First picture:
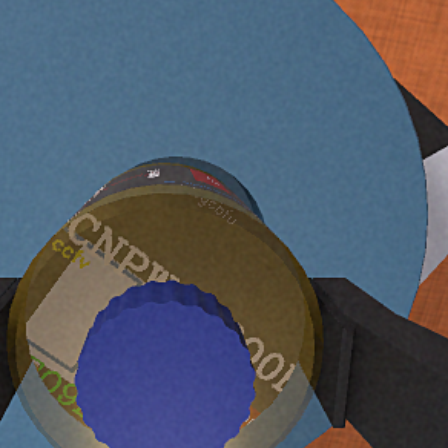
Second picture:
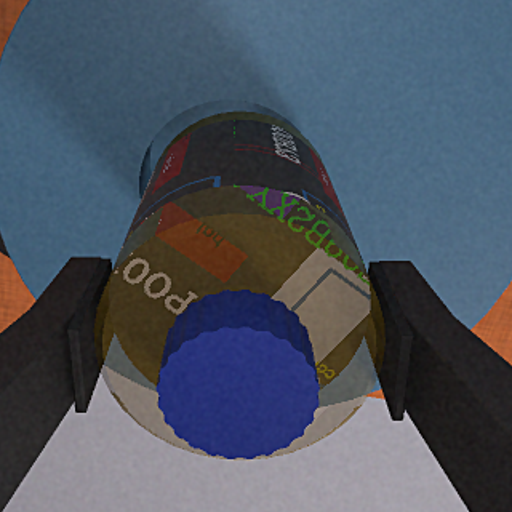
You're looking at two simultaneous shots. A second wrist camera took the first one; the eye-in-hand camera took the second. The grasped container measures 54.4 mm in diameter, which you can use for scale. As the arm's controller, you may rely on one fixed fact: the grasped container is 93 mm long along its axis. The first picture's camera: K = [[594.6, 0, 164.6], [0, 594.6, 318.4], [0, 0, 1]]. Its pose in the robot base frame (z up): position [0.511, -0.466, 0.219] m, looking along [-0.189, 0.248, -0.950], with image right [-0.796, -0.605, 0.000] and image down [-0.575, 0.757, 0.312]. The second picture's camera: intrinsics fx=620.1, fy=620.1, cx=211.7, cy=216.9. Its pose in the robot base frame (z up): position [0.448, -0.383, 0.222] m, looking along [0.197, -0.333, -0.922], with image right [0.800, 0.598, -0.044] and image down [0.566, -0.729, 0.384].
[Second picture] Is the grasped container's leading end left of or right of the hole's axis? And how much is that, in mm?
Right, 3 mm
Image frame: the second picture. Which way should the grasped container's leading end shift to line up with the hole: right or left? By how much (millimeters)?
Left, 3 mm
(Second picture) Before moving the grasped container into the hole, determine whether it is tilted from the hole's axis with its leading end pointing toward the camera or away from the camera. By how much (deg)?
0.0 degrees
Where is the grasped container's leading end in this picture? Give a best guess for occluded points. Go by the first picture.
(165, 256)
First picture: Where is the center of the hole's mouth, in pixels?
(175, 251)
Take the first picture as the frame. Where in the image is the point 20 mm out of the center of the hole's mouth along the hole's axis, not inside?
(177, 266)
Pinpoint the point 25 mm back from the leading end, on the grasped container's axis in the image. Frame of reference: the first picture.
(165, 276)
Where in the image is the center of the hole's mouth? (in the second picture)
(229, 189)
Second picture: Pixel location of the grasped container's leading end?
(239, 197)
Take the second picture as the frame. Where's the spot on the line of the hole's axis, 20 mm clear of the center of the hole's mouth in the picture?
(227, 213)
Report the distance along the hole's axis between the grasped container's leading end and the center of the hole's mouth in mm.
7 mm
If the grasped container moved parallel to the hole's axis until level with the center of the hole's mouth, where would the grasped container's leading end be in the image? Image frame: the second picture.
(239, 190)
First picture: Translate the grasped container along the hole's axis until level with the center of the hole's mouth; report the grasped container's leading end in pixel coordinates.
(165, 251)
